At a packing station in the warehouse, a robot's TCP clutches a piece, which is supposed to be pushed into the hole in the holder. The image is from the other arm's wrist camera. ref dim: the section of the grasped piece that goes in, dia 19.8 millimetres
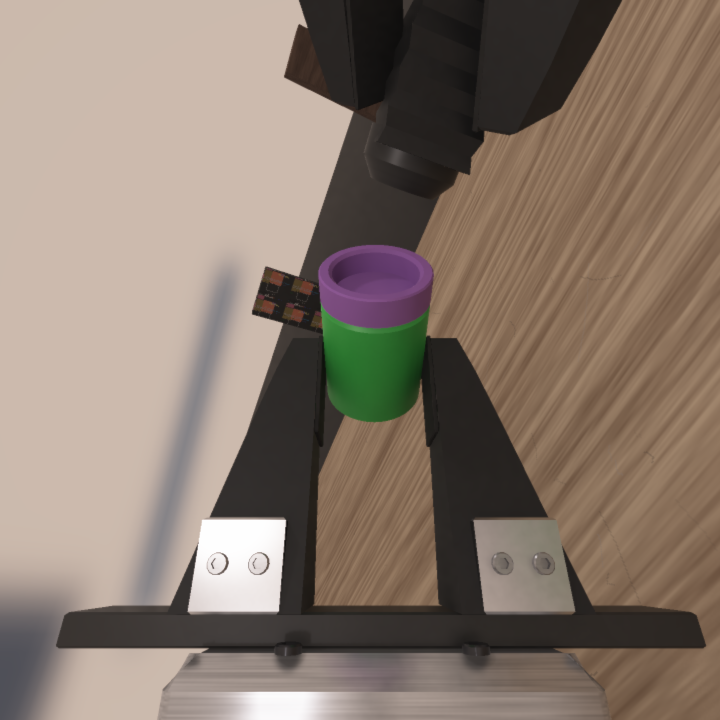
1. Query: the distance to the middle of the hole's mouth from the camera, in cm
10.3 cm
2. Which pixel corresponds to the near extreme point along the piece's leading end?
(405,191)
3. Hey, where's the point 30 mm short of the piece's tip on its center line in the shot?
(461,15)
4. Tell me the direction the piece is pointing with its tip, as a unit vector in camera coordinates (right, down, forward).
[-0.30, 0.84, 0.45]
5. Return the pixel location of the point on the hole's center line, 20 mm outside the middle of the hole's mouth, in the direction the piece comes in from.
(377,184)
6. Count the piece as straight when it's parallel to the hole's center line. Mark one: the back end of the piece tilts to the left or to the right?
right
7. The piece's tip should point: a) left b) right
b
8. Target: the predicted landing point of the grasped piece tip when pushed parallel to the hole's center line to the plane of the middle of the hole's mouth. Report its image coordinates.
(397,271)
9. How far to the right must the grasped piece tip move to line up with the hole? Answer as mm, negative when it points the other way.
-5.2
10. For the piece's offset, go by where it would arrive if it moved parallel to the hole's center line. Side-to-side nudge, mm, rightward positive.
-5.2 mm
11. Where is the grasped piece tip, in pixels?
(402,188)
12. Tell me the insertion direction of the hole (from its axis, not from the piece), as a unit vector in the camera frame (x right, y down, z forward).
[0.01, 0.76, 0.65]
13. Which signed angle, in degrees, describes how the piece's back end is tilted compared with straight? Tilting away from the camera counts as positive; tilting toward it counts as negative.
+13.9°
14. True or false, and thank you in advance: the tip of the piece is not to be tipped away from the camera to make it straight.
False
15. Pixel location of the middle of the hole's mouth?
(375,269)
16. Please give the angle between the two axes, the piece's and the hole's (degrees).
21.9°
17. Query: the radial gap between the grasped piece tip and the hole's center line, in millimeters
5.3 mm
